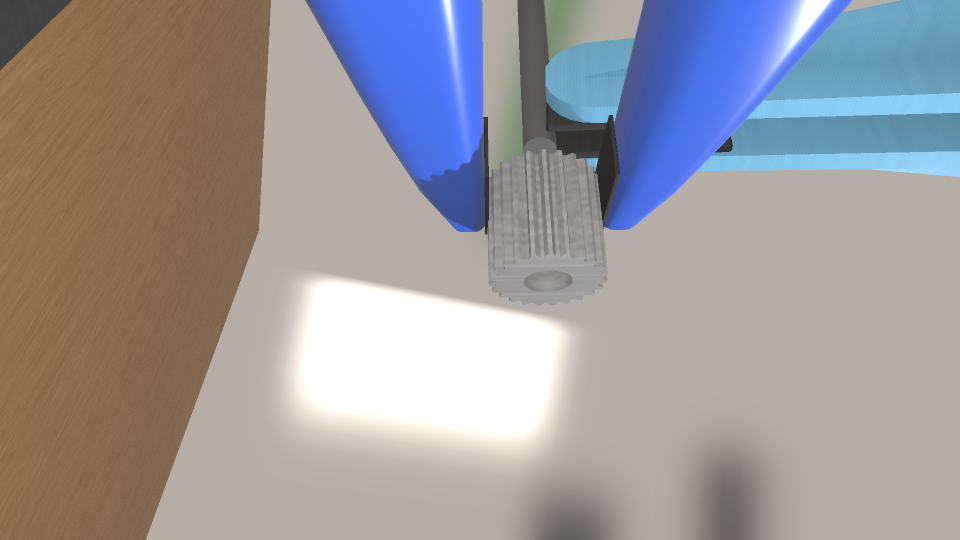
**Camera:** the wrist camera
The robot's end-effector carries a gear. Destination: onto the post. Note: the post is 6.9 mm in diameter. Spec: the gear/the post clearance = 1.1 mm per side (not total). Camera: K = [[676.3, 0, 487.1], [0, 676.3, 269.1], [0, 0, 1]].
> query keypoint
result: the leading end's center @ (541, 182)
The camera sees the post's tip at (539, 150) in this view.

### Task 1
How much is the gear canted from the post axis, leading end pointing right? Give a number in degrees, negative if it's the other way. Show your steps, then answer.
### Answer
Leading end at (541, 182)
20 mm back along its center line: (547, 272)
If it were straight, that would be at (546, 263)
The difference has a component of 0.2 px right
At about 5.48 px/mm, that's 0.2 / 5.48 = 0.0 mm
Its tail end leans asin(0.0 / 20) = 0° that way
Answer: 0

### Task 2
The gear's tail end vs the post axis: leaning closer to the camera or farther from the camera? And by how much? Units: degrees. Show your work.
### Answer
If it were straight, the gear would be seen about 46° from end-on
It's seen about 56° from end-on
Its tail end leans 56 - 46 = 10° farther from the camera, so its leading end points closer to the camera
Answer: farther, 10°

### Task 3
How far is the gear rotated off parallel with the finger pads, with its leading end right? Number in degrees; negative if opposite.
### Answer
0

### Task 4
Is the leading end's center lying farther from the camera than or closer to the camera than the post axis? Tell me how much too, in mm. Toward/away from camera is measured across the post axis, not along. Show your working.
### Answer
Leading end at (541, 182), post at (539, 150)
Gap along the axis ≈ 9.2 mm
Pushed straight on, it lands at (539, 150)
Its miss has a component of 0.7 px farther from the camera
Scale that way ≈ 3.57 px/mm
Offset = 0.7 / 3.57 = 0.2 mm
Answer: farther, 0.2 mm
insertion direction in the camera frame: [0.00, -0.80, 0.60]
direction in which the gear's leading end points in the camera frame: [-0.02, -0.89, 0.45]
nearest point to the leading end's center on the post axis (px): (541, 182)
